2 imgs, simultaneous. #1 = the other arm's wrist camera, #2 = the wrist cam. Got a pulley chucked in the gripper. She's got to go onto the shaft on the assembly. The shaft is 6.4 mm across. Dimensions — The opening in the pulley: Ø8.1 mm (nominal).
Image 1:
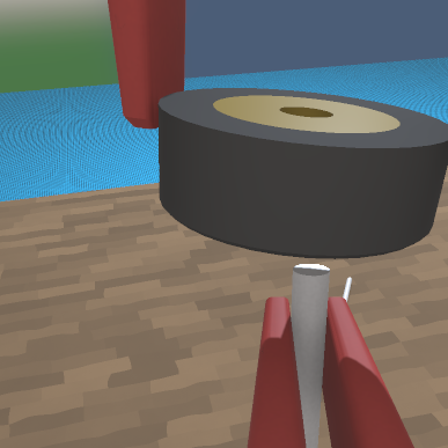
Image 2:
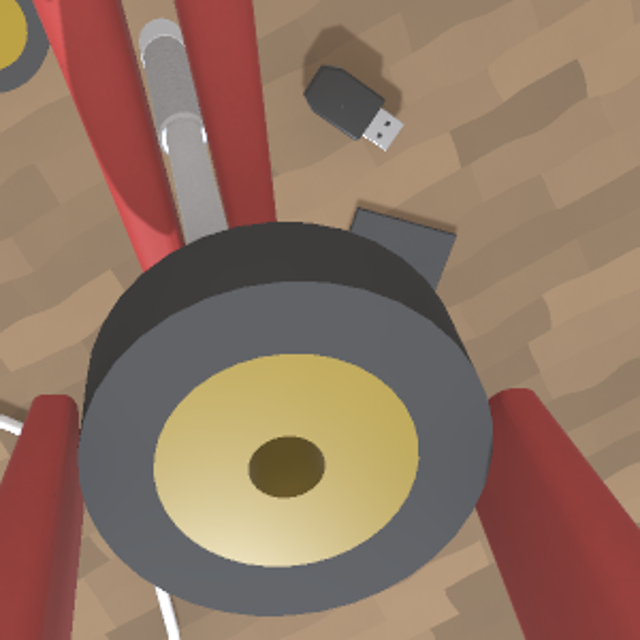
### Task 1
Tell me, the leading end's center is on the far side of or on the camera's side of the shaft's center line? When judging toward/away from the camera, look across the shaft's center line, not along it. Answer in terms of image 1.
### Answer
camera's side
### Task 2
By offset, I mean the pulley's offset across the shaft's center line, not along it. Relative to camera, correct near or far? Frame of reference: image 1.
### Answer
Far
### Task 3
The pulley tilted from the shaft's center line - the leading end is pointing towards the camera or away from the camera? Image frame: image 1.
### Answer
away
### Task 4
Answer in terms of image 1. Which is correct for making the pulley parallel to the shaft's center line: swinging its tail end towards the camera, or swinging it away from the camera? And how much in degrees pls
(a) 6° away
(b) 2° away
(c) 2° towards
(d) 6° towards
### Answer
a
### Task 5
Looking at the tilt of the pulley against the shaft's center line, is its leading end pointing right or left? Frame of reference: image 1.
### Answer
left
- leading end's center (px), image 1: x=295, y=205
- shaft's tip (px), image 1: x=311, y=269
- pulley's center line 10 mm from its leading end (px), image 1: x=302, y=142
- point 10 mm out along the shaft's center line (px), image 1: x=314, y=212
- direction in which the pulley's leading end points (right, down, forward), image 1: [-0.09, 0.87, 0.49]
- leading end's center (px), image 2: x=274, y=392
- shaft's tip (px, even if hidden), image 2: x=236, y=357
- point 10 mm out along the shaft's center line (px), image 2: x=247, y=407
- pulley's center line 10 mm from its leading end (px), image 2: x=282, y=443
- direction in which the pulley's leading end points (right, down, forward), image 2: [-0.06, -0.56, 0.83]
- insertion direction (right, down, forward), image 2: [-0.14, -0.63, 0.76]
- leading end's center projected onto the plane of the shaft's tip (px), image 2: x=258, y=333
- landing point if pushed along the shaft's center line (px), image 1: x=292, y=274
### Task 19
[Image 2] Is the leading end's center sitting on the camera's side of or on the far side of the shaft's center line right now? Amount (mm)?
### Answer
camera's side, 2.7 mm
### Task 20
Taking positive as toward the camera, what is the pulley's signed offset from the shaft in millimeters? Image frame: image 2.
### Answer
+2.7 mm
